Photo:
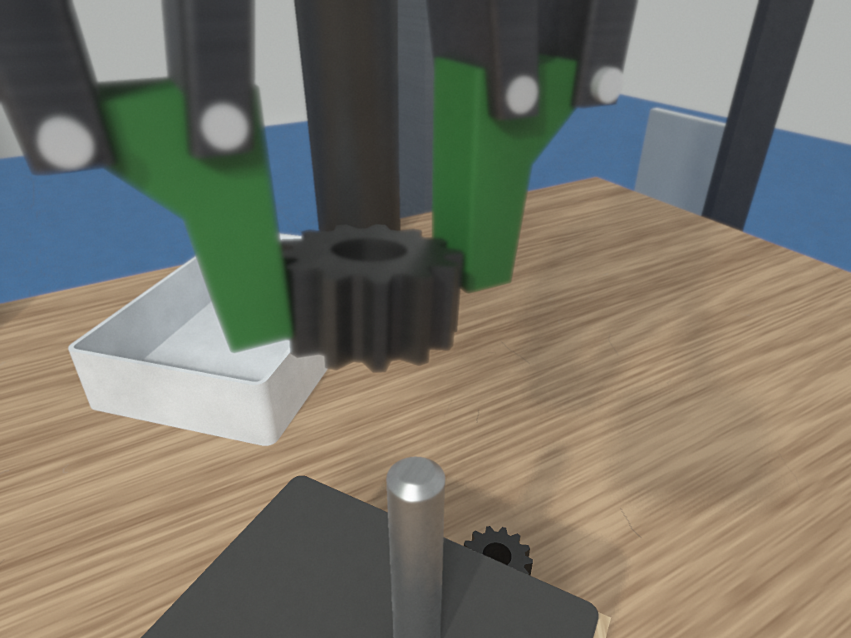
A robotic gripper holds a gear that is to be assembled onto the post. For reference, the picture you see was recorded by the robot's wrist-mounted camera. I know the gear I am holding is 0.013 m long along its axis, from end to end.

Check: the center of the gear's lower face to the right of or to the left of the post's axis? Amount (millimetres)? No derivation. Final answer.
left, 7.5 mm

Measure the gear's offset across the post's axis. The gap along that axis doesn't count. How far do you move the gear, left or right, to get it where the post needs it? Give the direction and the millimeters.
7.5 mm right

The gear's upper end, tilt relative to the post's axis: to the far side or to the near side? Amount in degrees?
far side, 7°

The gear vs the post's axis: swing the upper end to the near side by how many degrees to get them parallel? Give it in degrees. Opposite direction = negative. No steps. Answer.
7

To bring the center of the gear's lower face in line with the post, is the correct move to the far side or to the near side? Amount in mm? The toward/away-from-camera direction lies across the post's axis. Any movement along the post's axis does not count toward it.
far side, 1.6 mm

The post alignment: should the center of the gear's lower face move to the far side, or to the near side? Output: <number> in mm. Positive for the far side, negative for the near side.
1.6

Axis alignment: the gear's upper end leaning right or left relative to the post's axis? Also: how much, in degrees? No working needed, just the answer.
right, 3°

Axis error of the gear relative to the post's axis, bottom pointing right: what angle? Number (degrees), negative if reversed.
-3

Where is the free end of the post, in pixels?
(415, 470)

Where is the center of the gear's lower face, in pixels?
(368, 328)

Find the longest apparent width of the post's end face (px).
38 px

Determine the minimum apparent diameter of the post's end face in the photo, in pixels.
29 px

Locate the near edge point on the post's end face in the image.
(416, 485)

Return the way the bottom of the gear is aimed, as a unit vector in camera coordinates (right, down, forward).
[-0.04, 0.91, 0.41]

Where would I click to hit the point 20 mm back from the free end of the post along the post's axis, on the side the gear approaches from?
(415, 390)

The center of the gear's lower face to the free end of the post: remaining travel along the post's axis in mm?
34.3 mm

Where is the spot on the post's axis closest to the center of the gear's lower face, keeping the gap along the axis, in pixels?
(414, 321)

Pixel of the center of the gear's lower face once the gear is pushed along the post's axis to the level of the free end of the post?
(377, 478)
